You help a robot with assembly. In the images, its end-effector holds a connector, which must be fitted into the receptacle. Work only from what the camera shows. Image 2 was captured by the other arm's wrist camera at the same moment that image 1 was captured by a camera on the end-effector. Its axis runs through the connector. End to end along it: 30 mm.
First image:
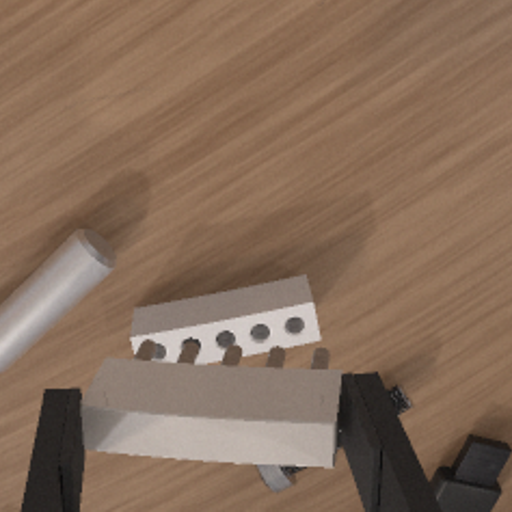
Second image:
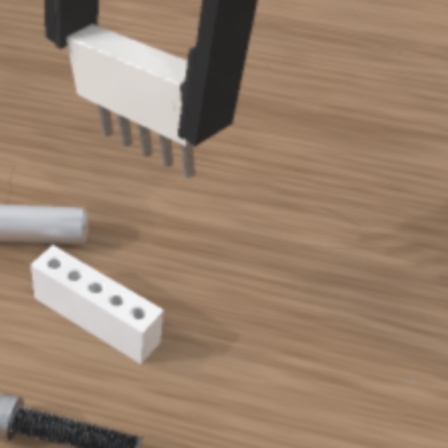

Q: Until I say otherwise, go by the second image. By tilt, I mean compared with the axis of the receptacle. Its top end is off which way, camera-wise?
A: Away from the camera.
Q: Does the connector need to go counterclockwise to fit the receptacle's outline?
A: Yes
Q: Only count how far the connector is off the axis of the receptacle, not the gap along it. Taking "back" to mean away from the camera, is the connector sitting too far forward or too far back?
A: too far back
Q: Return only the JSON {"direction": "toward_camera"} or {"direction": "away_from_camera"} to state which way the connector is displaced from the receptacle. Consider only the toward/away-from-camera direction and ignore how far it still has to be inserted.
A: {"direction": "away_from_camera"}
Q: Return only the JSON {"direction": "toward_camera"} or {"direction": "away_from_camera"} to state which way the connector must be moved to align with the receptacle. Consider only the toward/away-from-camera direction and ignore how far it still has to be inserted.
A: {"direction": "toward_camera"}
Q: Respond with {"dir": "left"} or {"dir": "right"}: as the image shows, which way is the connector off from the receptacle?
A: {"dir": "right"}
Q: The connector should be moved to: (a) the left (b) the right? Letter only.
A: a
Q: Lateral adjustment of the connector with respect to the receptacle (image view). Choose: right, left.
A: Left
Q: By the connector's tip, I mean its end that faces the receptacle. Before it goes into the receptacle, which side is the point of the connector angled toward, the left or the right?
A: It's angled toward the right.
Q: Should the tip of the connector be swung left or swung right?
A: It should be swung left.
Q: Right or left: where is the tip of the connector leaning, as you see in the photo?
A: right
